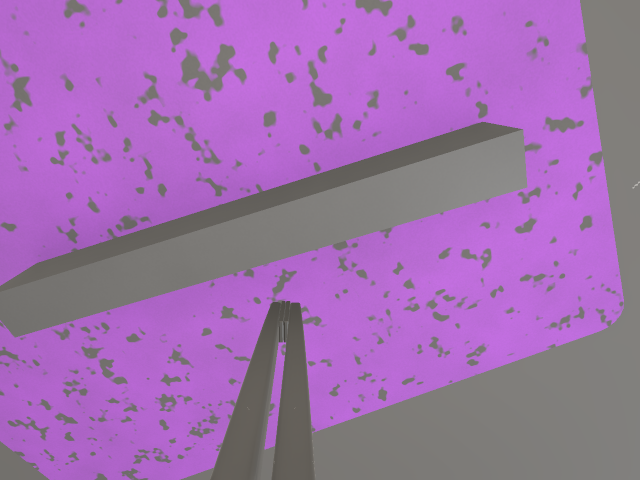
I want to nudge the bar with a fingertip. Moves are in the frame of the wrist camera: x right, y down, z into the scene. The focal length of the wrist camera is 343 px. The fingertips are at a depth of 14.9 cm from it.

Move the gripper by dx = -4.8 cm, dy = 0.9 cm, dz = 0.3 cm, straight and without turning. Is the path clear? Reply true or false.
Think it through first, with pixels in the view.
Path of the gripper's tip: (286, 311) to (177, 329)
Height above the table: 1.4 cm to 1.4 cm
Nothing is in the way.
Answer: true
